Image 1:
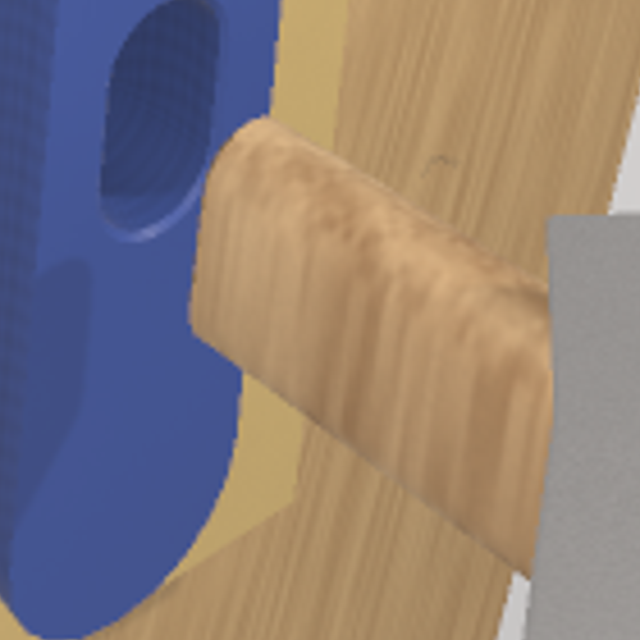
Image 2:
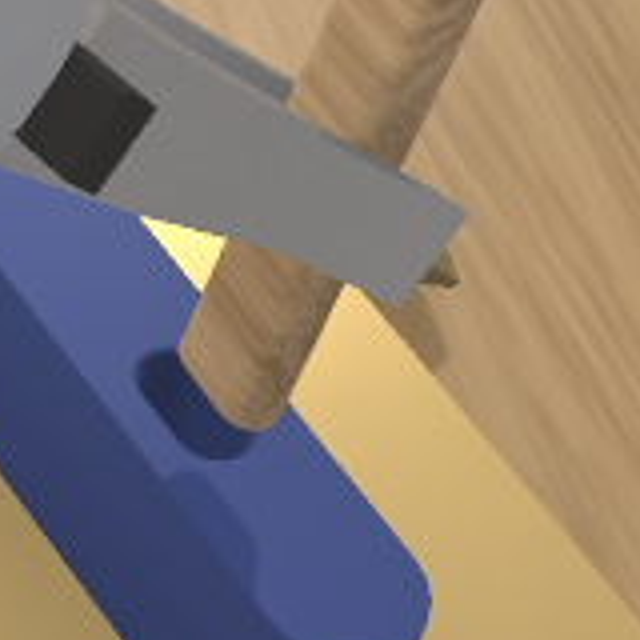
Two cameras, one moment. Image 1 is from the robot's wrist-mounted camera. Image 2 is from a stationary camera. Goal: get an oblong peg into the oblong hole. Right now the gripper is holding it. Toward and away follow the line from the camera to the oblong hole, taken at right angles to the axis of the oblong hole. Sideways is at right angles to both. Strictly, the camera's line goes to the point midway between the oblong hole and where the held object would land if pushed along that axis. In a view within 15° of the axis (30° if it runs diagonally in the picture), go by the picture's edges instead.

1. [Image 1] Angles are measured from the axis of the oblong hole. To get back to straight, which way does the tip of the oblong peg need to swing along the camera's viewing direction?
Away from the camera

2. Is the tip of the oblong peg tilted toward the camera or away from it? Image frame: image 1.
toward

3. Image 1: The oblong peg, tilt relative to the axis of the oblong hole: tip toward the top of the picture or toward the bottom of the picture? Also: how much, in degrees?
5 degrees down

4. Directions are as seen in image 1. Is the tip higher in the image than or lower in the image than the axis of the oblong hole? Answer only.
lower

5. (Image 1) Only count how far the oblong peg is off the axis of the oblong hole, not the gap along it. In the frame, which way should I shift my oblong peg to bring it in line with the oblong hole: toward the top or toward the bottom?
top

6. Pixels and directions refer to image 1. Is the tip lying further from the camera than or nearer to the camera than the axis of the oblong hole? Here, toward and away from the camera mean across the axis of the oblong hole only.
further

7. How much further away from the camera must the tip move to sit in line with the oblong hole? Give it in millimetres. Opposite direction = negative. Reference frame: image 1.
-3
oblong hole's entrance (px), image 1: [165, 117]
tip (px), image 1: [229, 221]
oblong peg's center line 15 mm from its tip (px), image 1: [380, 323]
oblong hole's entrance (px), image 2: [196, 403]
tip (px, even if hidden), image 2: [227, 385]
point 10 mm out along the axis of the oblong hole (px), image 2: [210, 356]
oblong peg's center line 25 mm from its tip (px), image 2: [286, 257]
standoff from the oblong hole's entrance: 9 mm
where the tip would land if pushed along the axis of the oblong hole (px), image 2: [215, 425]
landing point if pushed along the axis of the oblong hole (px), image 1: [162, 166]

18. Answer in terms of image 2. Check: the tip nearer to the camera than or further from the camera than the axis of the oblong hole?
nearer

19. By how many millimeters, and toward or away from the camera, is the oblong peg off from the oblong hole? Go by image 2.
3 mm toward the camera.
